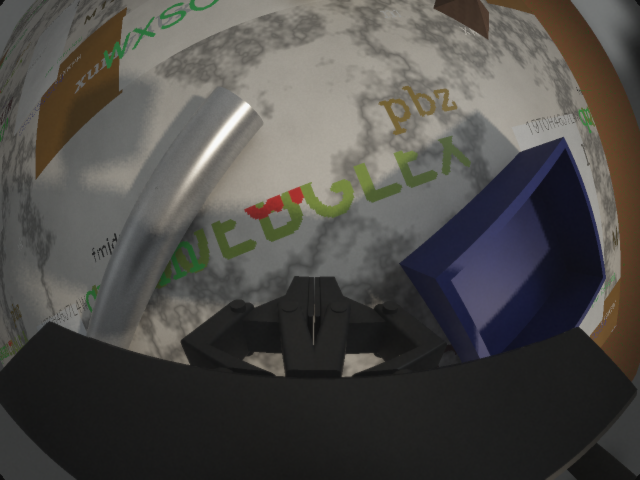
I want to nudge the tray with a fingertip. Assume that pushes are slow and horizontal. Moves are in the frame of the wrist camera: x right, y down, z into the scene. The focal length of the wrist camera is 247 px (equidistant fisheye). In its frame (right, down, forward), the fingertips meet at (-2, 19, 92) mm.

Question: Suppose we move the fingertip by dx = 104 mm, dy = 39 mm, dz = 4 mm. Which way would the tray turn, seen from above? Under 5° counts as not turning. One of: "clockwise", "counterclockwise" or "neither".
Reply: counterclockwise
